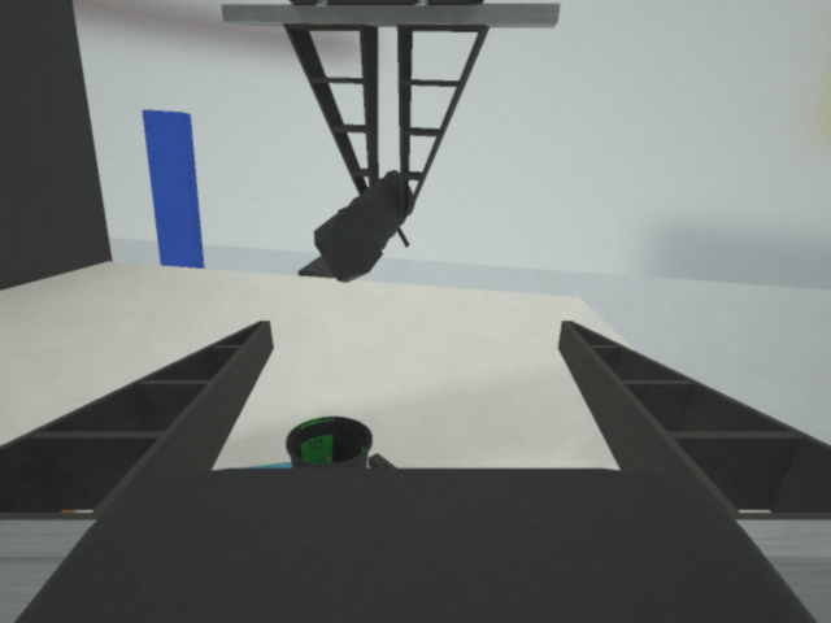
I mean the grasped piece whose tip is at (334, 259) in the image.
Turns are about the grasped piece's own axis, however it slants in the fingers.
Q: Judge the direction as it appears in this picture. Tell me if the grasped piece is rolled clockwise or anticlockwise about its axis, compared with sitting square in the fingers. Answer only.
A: anticlockwise
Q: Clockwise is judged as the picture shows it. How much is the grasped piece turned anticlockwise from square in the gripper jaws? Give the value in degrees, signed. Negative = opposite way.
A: 30
